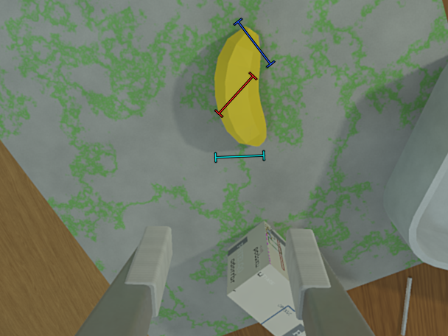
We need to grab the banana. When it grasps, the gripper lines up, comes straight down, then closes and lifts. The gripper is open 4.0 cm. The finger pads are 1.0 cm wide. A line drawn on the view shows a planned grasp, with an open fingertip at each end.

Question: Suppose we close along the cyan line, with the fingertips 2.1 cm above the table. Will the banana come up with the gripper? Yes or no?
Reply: No
